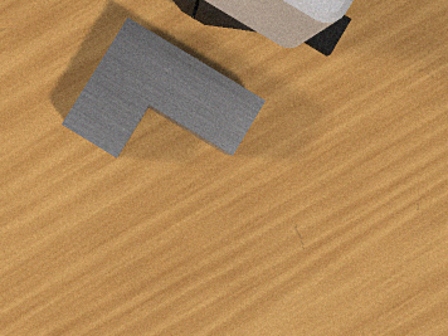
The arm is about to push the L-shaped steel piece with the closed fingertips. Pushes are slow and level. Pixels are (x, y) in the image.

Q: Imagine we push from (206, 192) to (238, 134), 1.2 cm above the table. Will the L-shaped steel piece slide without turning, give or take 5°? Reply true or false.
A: false

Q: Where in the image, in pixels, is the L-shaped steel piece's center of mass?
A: (158, 96)
